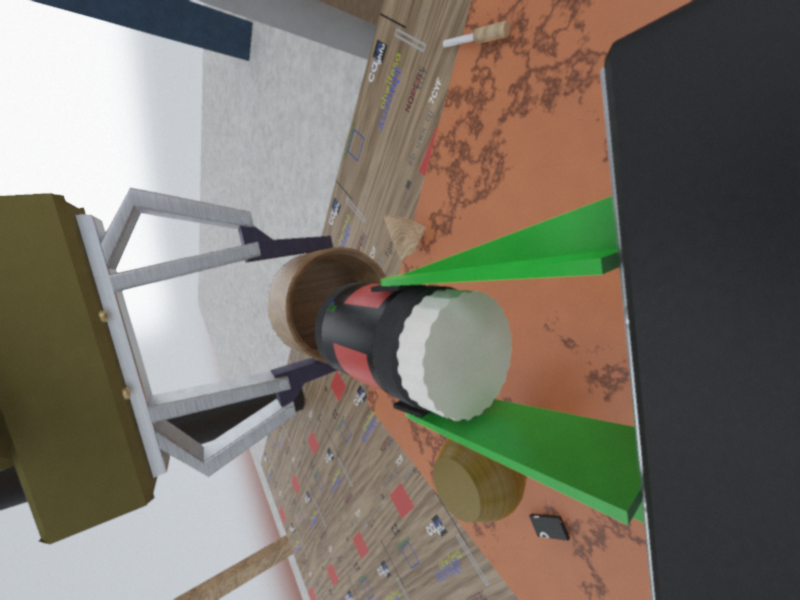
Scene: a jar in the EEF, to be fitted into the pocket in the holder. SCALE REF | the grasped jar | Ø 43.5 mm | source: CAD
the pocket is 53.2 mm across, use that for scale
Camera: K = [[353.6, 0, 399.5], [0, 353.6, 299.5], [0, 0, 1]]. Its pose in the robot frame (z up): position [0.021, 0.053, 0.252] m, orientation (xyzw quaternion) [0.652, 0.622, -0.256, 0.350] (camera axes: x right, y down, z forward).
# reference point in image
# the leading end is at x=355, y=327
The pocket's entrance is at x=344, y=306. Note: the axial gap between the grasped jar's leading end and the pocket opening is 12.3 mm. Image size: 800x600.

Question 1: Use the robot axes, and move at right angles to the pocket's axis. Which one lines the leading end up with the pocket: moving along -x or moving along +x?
-x
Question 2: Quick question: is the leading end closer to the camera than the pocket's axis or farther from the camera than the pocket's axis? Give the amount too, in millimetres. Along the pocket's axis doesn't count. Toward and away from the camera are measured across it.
2 mm farther
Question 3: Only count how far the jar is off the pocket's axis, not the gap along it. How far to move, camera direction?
2 mm toward the camera.
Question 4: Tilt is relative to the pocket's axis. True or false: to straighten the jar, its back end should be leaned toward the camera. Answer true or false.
true
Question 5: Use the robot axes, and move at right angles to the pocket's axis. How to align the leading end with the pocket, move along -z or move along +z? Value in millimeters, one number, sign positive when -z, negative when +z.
1
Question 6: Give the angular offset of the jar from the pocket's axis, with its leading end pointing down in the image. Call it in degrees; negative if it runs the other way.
-1
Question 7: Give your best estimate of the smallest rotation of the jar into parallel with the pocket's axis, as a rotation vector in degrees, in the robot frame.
[1, 0, 2]
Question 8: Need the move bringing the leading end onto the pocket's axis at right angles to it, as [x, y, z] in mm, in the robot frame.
[-9.8, 0.1, -1.2]
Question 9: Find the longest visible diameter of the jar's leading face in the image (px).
82
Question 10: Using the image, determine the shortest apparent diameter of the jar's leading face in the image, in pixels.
70
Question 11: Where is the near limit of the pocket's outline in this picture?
x=293, y=297
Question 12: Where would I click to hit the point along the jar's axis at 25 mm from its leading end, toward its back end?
x=384, y=334
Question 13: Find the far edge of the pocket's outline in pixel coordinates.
x=387, y=313
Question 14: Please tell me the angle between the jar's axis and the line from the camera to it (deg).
31
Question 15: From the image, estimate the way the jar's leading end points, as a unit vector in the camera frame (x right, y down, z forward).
[-0.60, -0.06, 0.80]
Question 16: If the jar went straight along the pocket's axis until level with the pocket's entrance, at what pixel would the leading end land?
x=344, y=325
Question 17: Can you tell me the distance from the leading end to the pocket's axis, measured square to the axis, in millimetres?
10
